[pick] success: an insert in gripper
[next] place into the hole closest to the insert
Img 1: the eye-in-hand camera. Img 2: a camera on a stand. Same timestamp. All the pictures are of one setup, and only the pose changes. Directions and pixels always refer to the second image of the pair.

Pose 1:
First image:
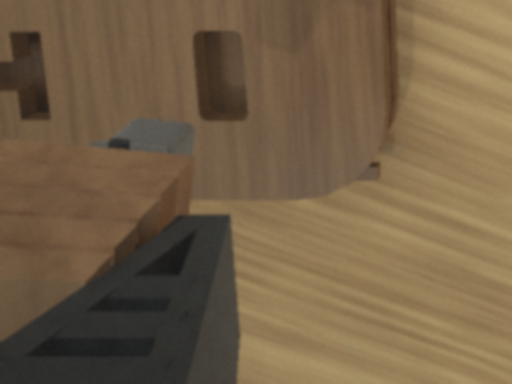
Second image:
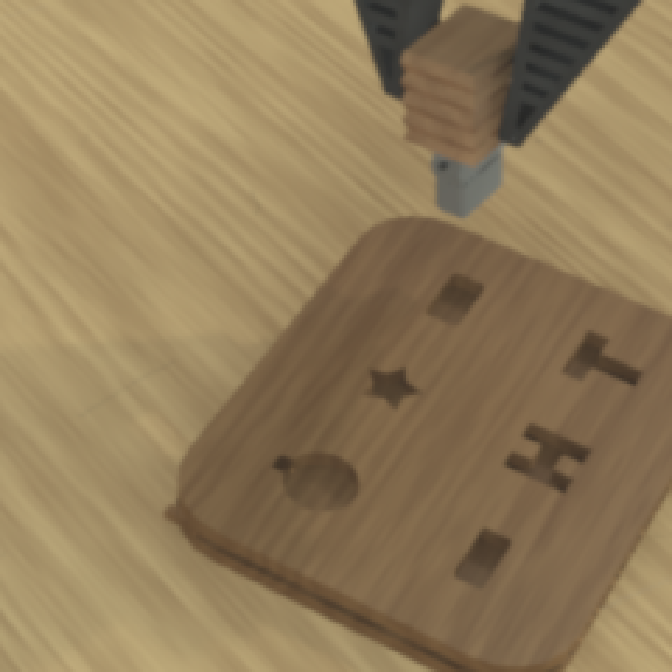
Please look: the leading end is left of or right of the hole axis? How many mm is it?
left, 2 mm

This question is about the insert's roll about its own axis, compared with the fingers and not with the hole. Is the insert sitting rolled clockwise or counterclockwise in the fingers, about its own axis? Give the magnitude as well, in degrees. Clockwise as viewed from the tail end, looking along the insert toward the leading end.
clockwise, 10 degrees

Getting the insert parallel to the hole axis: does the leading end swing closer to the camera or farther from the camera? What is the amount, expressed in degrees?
farther, 3 degrees
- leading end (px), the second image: (469, 196)

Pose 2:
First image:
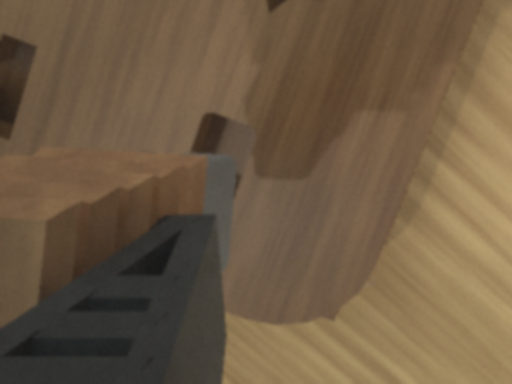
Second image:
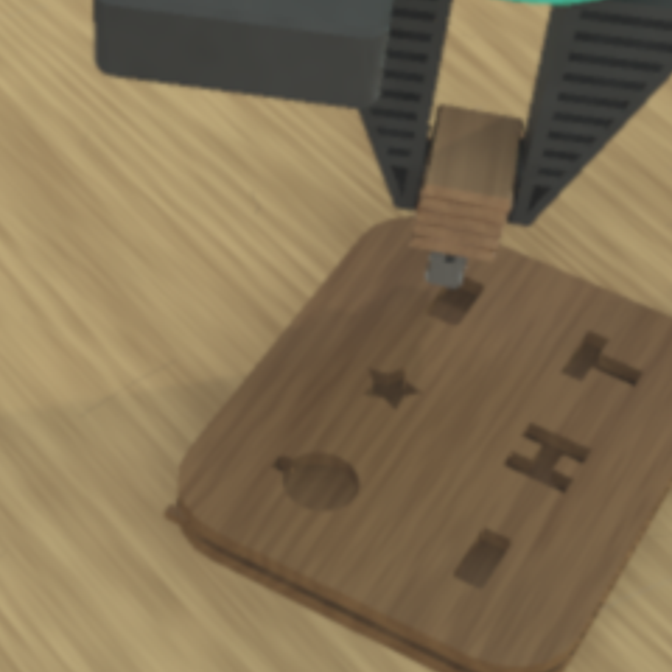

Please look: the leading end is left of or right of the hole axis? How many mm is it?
left, 4 mm

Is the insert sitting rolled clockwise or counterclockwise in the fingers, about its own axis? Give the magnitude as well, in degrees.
clockwise, 3 degrees

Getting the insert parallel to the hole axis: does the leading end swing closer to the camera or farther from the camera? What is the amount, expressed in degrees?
closer, 13 degrees
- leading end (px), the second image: (446, 258)
